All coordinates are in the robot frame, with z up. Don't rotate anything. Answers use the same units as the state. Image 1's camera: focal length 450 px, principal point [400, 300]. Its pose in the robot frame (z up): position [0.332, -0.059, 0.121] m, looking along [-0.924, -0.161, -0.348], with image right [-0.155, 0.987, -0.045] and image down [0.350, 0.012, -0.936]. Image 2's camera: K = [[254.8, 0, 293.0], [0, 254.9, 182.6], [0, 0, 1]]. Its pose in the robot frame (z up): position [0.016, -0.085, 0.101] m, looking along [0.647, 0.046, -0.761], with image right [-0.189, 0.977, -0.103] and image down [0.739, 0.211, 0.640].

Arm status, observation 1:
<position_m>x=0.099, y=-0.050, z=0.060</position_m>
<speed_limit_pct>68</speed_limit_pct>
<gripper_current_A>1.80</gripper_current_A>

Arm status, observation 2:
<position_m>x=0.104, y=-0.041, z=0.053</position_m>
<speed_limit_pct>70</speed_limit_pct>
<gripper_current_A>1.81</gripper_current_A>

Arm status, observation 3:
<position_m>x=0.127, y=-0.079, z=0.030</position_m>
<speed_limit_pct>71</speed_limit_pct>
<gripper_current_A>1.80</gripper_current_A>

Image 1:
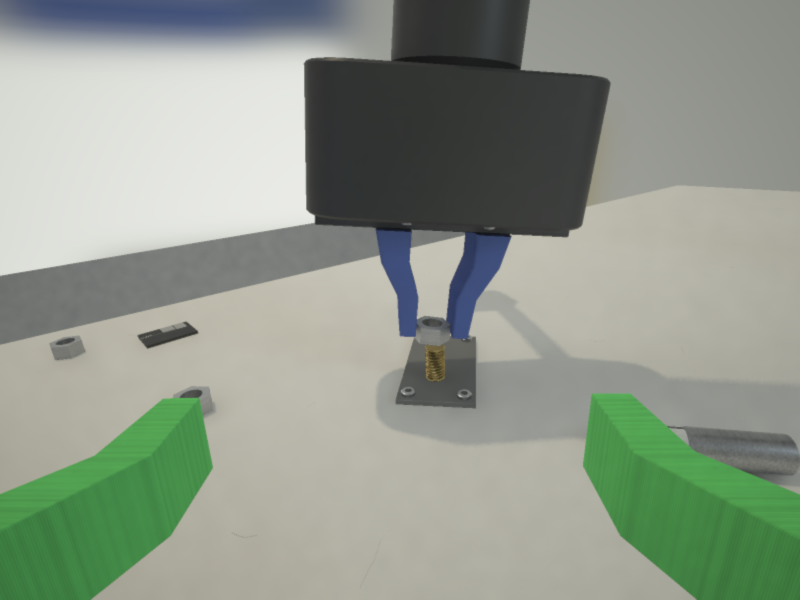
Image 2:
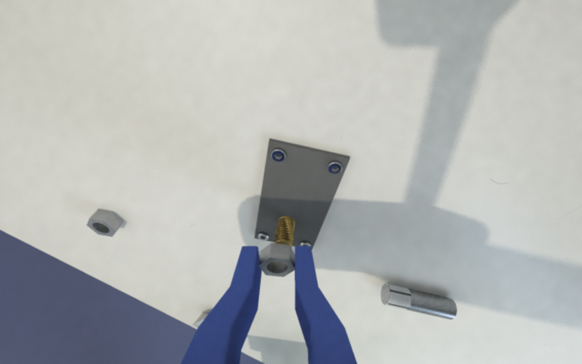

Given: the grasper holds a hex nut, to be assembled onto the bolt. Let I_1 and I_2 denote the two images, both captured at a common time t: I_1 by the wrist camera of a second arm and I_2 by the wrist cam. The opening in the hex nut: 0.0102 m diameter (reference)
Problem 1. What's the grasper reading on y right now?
-0.079 m
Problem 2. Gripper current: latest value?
1.80 A
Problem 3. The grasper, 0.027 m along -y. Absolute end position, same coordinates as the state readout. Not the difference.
x=0.127, y=-0.106, z=0.030
